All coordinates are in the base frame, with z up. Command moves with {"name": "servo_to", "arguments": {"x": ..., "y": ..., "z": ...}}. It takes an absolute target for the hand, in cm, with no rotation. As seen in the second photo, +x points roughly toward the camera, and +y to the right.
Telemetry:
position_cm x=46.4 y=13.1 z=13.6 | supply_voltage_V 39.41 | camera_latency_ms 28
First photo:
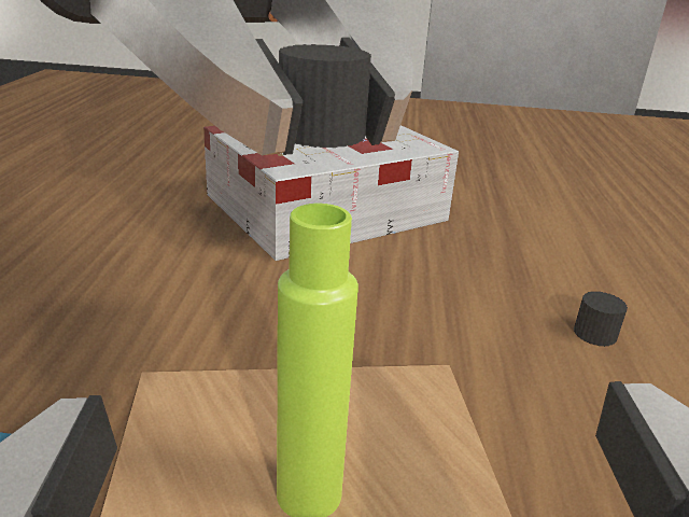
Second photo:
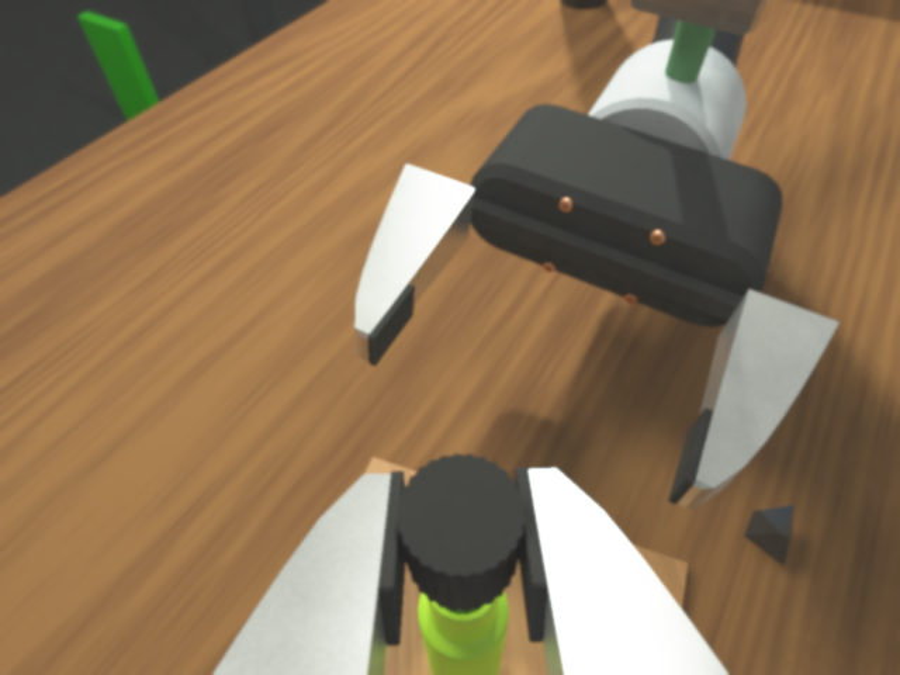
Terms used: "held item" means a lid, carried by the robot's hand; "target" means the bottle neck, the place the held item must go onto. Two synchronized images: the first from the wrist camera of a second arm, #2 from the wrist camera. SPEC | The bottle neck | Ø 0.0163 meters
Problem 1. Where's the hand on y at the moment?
13.1 cm

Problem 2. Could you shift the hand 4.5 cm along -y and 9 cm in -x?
{"name": "servo_to", "arguments": {"x": 37.4, "y": 8.6, "z": 13.6}}
